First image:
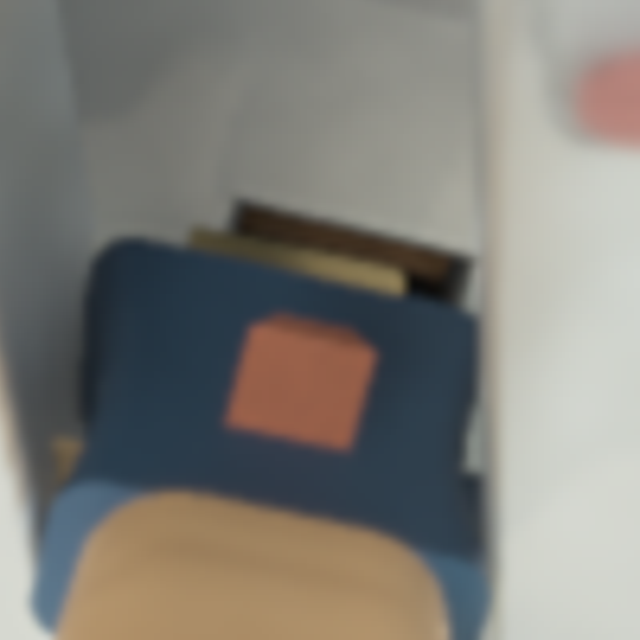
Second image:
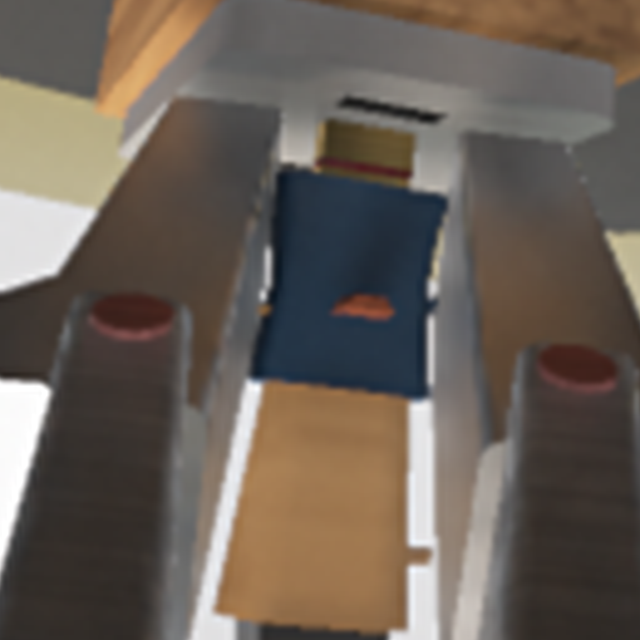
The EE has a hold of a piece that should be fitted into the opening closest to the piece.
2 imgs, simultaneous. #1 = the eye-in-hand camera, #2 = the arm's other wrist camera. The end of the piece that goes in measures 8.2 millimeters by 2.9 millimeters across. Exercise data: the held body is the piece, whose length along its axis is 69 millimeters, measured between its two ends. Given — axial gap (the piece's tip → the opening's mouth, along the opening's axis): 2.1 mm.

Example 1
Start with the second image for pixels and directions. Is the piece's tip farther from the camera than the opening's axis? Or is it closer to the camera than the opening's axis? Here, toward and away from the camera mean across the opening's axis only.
closer
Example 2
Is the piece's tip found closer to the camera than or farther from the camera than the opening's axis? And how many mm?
closer, 1 mm
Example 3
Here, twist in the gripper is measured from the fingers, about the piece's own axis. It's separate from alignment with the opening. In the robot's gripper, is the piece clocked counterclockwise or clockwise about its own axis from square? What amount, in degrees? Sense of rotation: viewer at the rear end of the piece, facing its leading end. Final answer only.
clockwise, 14°
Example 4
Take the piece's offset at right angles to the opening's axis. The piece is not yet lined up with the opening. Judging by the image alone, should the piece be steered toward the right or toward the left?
Toward the right
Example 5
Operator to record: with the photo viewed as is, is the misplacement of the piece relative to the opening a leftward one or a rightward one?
Leftward
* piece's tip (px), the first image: (288, 278)
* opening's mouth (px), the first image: (342, 274)
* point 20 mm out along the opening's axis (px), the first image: (324, 554)
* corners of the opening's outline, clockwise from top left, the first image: (243, 208), (465, 263), (441, 339), (220, 285)
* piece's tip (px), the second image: (367, 128)
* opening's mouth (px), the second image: (391, 110)
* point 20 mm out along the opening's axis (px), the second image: (365, 341)
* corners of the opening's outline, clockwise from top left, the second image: (338, 105), (350, 97), (444, 115), (430, 123)
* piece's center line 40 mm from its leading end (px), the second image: (309, 623)
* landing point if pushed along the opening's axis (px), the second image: (369, 105)
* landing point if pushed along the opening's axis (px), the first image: (291, 252)
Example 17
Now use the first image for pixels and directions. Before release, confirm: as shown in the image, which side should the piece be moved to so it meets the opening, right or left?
Right
